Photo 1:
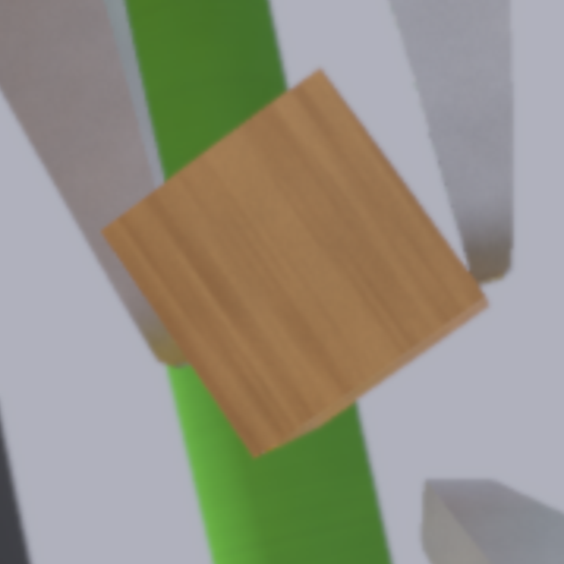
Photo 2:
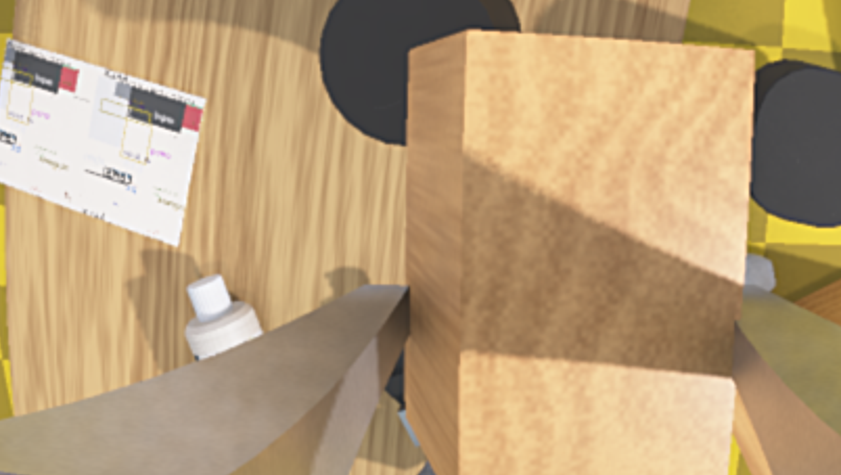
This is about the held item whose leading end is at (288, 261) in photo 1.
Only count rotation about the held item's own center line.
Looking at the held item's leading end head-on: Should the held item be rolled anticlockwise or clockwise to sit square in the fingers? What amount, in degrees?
Clockwise, 20°
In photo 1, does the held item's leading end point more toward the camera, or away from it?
Toward
